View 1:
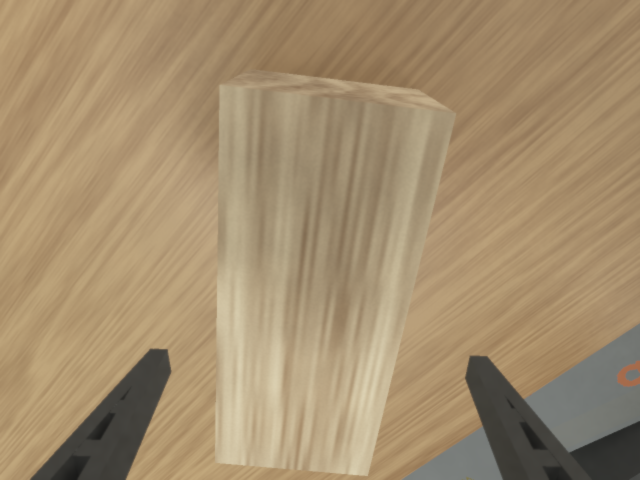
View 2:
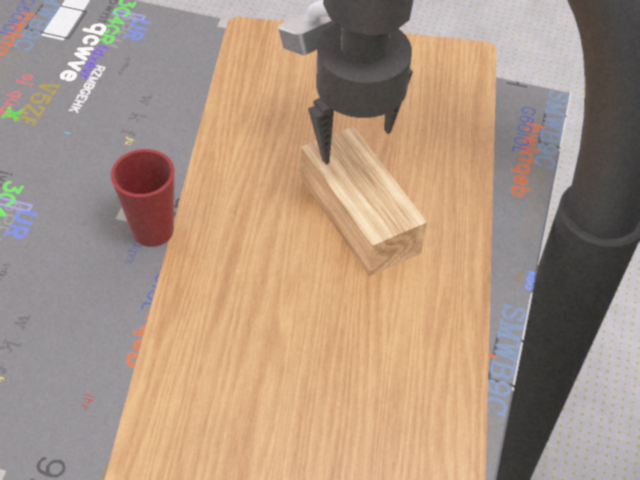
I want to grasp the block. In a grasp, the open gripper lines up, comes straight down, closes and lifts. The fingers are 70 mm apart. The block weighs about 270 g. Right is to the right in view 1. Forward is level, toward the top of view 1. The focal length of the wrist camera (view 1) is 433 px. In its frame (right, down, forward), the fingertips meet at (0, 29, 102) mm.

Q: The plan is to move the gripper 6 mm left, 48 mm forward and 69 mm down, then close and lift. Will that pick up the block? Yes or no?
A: No

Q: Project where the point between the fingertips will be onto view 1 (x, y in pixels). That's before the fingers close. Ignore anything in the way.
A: (302, 106)

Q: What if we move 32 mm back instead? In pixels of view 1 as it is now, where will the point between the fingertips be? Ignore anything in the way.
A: (318, 455)

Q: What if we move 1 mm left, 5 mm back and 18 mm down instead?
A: (314, 334)

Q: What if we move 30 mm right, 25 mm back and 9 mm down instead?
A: (427, 412)

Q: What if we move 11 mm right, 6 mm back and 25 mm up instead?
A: (376, 479)
